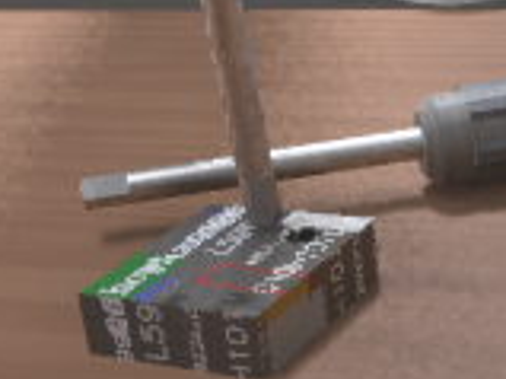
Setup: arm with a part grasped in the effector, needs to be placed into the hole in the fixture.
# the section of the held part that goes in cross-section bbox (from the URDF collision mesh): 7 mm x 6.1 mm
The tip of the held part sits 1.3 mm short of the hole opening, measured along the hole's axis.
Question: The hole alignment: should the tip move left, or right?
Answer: right
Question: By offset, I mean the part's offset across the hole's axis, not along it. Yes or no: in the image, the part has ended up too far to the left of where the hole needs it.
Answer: Yes
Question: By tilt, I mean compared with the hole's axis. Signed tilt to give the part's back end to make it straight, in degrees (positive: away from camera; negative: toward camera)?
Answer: +4.2°
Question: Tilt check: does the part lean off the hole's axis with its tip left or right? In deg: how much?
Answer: 3.4° right
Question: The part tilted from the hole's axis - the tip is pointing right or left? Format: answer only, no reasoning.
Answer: right
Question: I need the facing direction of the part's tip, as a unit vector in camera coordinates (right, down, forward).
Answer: [0.14, 0.84, 0.53]
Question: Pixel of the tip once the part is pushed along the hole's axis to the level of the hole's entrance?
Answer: [266, 228]
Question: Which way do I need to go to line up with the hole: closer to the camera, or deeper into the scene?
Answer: Closer to the camera.
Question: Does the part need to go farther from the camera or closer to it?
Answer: Closer to the camera, by 6.5 mm.
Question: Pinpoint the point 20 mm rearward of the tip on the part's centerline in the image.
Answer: [246, 125]
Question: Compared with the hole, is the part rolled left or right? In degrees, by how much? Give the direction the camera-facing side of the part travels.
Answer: Hard to tell from this view: probably between 19.0° left and 22.0° right. I'd look again from closer, or from another side.
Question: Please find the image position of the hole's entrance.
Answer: [301, 236]
